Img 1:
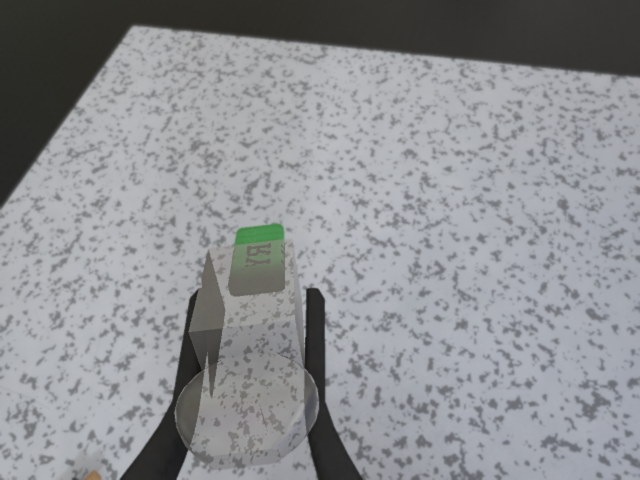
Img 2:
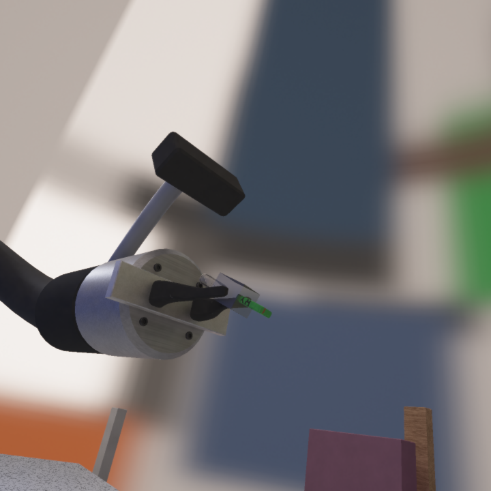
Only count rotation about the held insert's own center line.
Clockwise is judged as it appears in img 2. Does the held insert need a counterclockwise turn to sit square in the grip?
yes
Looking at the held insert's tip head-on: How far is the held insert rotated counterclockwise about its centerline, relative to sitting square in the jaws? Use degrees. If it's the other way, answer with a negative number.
-6
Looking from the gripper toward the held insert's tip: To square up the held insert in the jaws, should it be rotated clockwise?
yes
